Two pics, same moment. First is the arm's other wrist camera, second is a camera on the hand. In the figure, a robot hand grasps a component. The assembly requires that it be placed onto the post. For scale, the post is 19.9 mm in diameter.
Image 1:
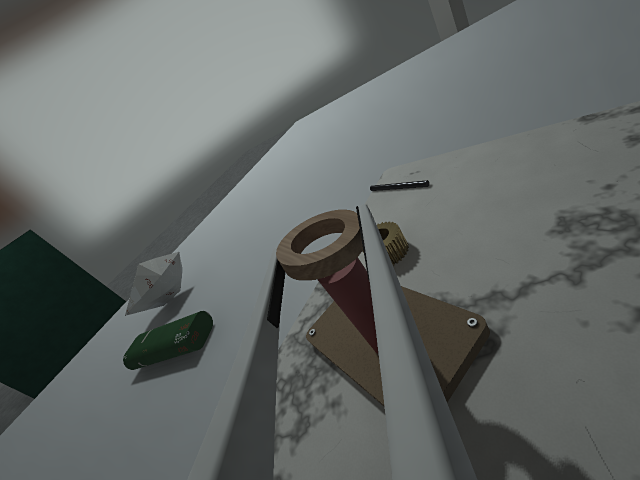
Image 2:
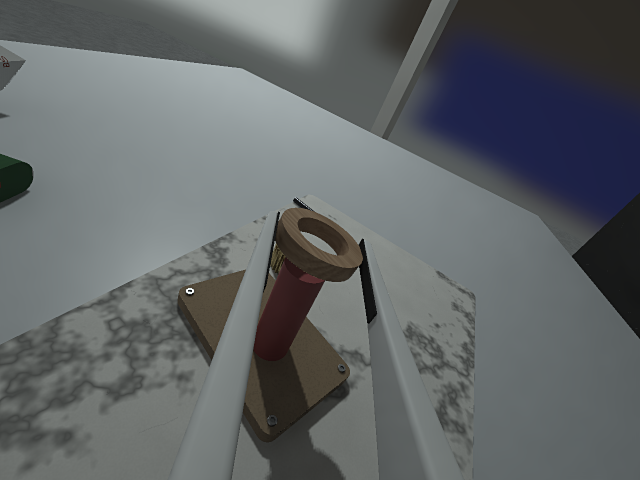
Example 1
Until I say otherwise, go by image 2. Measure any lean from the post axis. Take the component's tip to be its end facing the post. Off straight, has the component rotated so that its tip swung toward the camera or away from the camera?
Toward the camera
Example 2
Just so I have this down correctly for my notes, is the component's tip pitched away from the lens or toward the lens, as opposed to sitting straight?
Toward
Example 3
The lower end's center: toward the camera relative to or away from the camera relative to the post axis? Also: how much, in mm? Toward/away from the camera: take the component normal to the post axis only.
0.4 mm away
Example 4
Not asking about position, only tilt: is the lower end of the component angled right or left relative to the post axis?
left
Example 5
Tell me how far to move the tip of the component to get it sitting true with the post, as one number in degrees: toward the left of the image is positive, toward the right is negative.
-7°
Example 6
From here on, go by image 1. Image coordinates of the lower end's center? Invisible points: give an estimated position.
[324, 250]
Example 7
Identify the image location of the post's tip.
[335, 265]
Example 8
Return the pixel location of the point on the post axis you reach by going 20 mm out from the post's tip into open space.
[310, 232]
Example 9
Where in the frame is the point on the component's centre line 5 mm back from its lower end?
[320, 240]
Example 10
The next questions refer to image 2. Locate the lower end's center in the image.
[314, 249]
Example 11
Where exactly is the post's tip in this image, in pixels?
[306, 266]
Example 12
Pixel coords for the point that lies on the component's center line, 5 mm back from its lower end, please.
[320, 240]
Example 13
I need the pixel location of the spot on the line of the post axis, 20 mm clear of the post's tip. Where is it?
[323, 229]
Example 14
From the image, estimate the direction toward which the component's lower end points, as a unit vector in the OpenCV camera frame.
[-0.49, 0.76, 0.44]
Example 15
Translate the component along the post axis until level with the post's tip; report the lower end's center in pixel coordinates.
[307, 266]
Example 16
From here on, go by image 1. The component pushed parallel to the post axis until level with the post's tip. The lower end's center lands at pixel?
[335, 265]
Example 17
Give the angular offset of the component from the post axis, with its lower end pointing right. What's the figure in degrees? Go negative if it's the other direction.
-8
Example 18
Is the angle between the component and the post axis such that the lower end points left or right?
left
